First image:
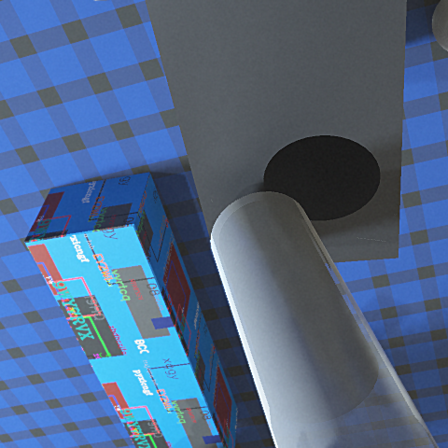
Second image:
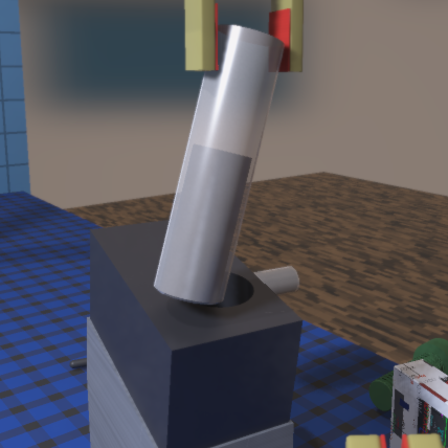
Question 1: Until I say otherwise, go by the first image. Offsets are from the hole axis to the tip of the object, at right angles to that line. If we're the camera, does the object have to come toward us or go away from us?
toward us

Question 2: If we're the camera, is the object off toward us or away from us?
away from us

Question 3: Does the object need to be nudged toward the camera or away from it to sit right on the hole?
Toward it

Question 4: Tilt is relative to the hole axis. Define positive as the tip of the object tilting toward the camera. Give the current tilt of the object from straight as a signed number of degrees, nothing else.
-13

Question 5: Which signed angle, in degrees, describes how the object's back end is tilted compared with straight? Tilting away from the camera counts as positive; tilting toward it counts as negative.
-13°

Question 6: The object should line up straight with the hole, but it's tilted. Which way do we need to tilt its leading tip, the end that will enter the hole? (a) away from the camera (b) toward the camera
b

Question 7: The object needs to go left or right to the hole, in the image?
Right

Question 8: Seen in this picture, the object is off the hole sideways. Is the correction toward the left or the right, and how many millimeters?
Toward the right, 16.1 mm

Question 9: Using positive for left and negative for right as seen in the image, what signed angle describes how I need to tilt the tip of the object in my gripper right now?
-15°

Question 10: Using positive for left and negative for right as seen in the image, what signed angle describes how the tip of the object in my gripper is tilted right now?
15°

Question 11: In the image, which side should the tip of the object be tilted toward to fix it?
Right
